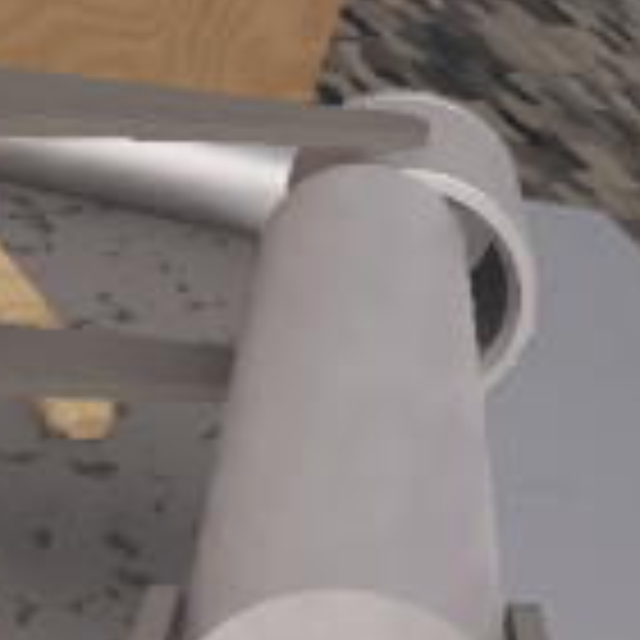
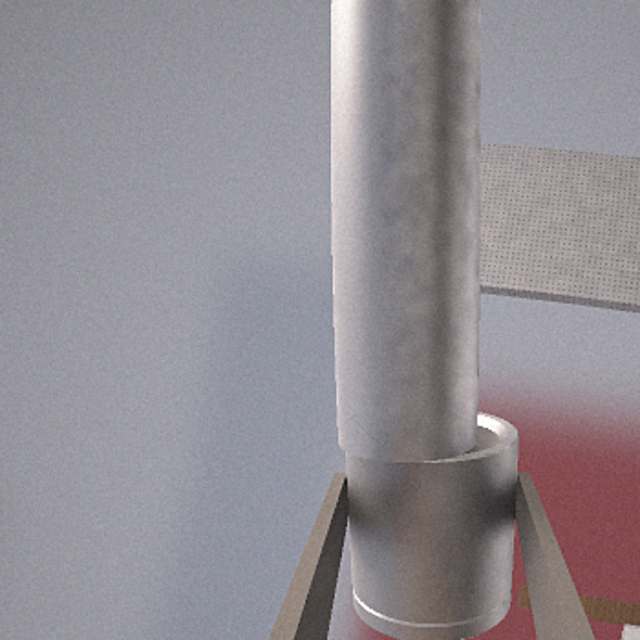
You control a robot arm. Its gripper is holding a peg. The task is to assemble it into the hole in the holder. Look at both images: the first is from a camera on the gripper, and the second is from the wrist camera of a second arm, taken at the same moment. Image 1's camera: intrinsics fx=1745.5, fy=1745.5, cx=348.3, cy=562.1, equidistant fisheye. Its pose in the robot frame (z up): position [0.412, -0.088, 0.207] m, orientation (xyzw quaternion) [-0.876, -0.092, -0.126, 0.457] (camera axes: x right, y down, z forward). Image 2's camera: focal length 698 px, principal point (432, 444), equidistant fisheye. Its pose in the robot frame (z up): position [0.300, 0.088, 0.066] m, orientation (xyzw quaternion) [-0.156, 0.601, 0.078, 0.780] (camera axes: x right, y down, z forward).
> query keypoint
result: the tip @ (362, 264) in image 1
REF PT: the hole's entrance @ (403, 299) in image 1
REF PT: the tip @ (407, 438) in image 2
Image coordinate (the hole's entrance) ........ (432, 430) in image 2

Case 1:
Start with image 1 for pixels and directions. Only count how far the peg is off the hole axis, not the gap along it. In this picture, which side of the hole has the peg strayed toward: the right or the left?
It has strayed toward the left.
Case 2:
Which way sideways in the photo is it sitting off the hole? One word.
left
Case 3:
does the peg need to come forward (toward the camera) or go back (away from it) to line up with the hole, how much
back, 5.4 mm
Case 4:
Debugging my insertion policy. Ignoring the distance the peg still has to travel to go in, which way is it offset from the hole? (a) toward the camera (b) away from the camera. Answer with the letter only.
a
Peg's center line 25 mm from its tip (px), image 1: (358, 333)
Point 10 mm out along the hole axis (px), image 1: (403, 326)
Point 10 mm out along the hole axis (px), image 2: (432, 387)
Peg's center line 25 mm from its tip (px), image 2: (406, 323)
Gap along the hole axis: 0.2 mm
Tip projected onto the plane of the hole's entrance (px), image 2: (407, 439)
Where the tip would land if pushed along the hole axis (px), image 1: (362, 263)
